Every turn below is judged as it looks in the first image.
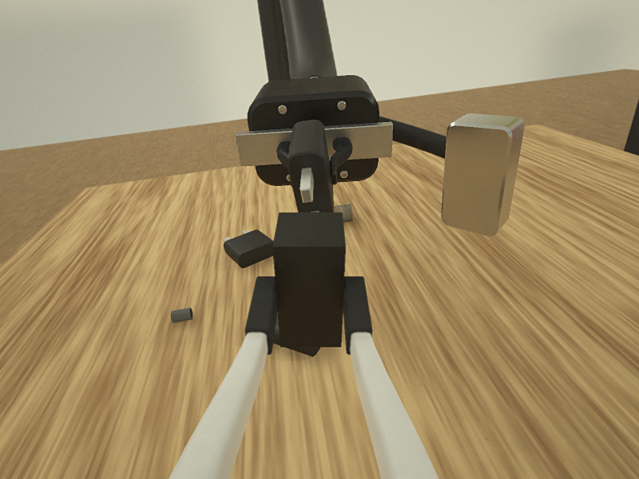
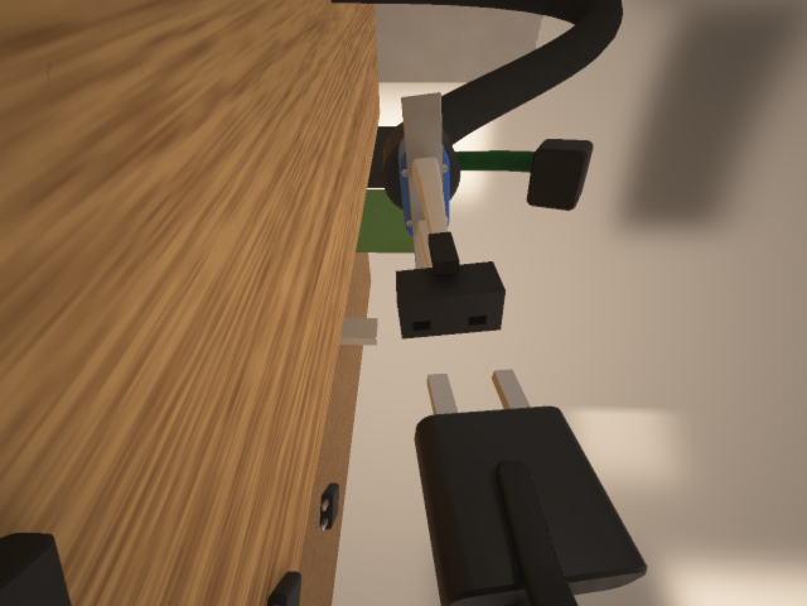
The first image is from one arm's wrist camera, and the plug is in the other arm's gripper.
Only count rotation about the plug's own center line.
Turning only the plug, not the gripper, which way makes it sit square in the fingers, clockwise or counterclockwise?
Clockwise
